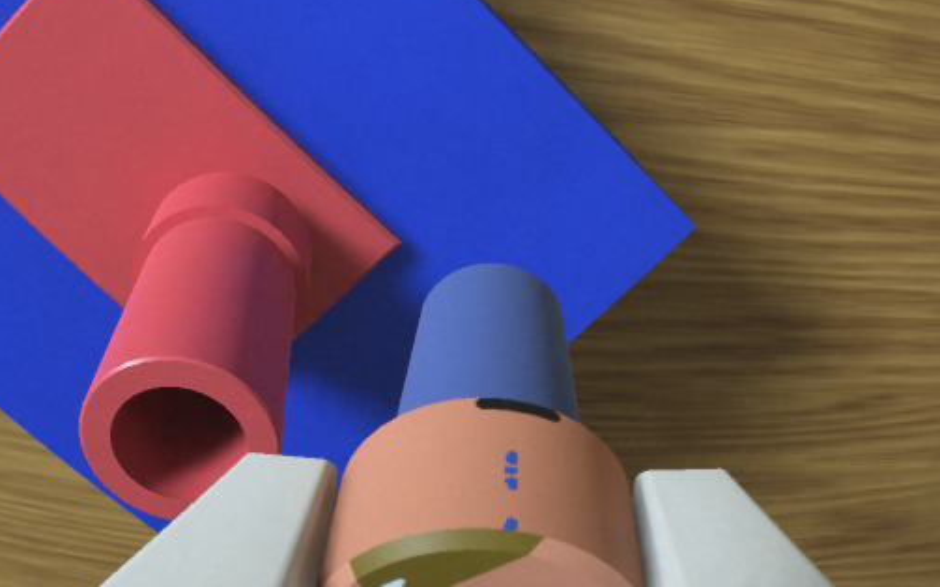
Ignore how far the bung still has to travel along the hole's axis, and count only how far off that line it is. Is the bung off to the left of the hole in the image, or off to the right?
It's off to the right.
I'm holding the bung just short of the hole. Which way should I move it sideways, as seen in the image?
Left.
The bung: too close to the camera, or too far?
Too close
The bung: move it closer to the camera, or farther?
Farther
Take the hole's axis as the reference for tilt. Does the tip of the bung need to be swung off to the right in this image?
No.
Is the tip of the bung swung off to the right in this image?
Yes.
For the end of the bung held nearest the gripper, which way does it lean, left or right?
left
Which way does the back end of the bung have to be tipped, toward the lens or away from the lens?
Toward the lens
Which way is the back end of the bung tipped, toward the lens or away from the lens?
Away from the lens
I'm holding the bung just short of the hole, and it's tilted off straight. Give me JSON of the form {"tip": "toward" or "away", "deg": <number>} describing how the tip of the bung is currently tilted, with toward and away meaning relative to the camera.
{"tip": "toward", "deg": 4}
